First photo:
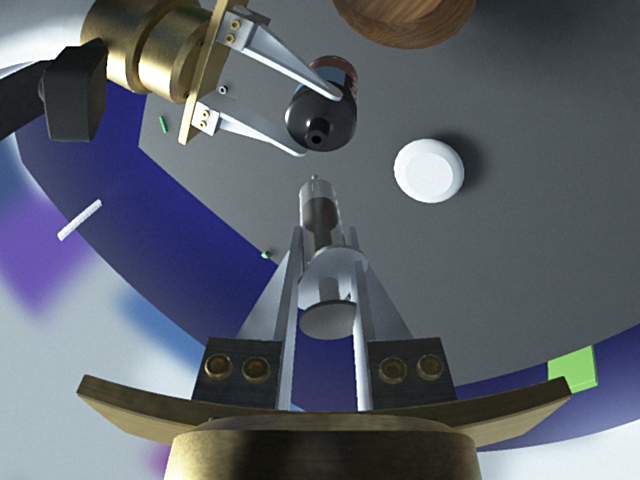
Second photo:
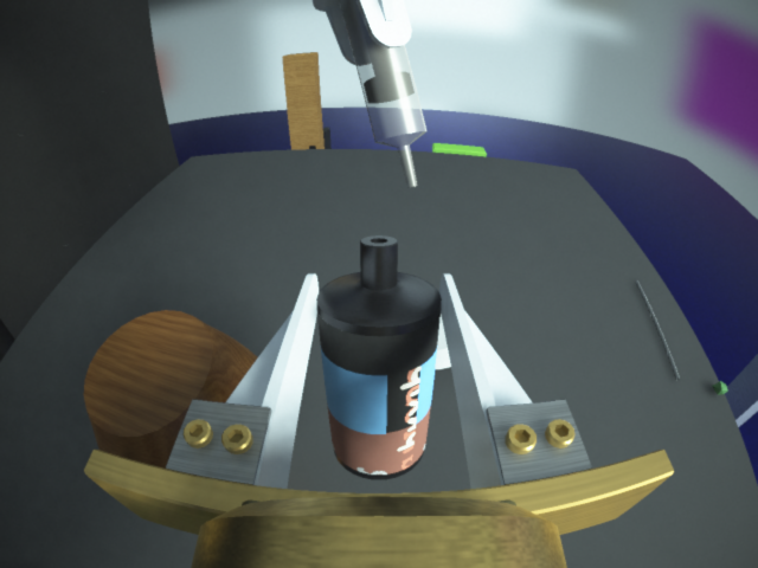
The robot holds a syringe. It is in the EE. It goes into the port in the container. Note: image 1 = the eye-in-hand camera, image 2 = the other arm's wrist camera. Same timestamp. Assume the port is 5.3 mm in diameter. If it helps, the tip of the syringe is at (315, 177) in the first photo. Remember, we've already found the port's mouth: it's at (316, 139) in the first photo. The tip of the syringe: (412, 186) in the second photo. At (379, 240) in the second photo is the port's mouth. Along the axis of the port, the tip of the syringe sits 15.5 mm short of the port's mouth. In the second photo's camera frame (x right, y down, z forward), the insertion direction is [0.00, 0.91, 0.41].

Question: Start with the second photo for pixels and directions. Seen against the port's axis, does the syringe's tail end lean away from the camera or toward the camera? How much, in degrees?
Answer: 5° away
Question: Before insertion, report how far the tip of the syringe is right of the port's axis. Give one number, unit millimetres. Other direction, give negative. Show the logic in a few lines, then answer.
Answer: Tip at (412, 186), port at (379, 240)
Gap along the axis ≈ 15.5 mm
Pushed straight in, it lands at (411, 234)
Its miss has a component of 32.0 px right
Scale that way ≈ 3.24 px/mm
Offset = 32.0 / 3.24 = 9.9 mm
Answer: 9.9
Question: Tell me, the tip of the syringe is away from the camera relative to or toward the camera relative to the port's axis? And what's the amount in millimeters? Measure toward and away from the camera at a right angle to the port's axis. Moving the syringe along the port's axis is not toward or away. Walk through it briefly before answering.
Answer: The second photo: tip at (412, 186), port at (379, 240)
The first photo: tip at (315, 177), port at (316, 139)
Let g be the gap along the axis, d the offset away from the second photo's camera, and s the offset to the right in the second photo
s ≈ 9.9 mm
In the second photo it looks 16.8 mm out along the axis: 0.96 g + 0.29 d - 0.01 s = 16.8
In the first photo it looks 3.7 mm across the axis (right is positive): 0.95 d - 0.32 s = 3.7
Solving: g = 15.4 mm, d = 7.2 mm
Answer: 7.2 mm away
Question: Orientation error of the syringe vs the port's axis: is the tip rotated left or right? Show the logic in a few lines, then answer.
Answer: Tip at (412, 186)
30 mm back along its center line: (390, 93)
If it were straight, that would be at (413, 89)
The difference has a component of 23.5 px left
At about 3.36 px/mm, that's 23.5 / 3.36 = 7.0 mm
Its tail end leans asin(7.0 / 30) = 13° that way, so its tip points right
Answer: right
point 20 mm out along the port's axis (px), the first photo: (311, 162)
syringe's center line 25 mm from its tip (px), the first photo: (318, 206)
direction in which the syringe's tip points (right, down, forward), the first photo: [-0.07, -0.67, 0.74]
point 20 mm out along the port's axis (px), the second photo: (379, 174)
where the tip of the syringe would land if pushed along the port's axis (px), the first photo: (318, 159)
